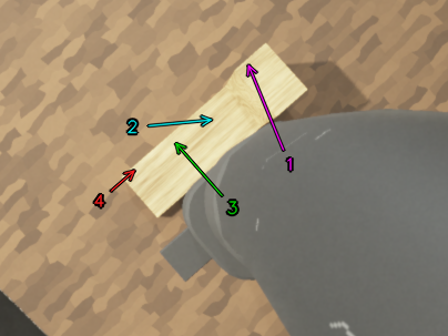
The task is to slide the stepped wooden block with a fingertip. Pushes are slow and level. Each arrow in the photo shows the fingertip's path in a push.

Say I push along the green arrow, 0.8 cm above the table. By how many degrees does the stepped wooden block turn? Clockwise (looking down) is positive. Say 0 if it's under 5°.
34
